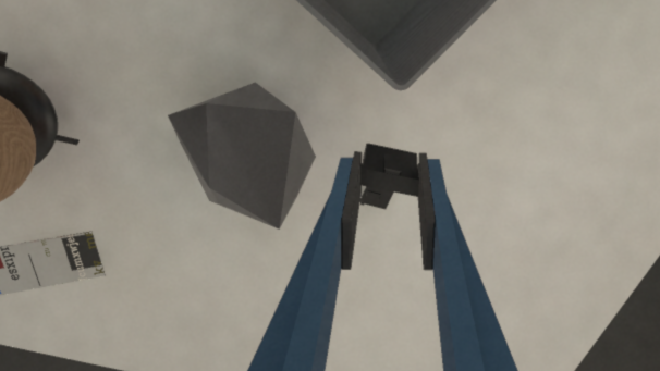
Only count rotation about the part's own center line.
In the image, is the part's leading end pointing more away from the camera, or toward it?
Away

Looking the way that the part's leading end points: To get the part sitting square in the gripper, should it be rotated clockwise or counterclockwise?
Counterclockwise

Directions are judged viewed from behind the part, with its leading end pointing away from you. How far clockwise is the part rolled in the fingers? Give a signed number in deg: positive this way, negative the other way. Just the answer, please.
12

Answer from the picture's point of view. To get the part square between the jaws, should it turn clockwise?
No
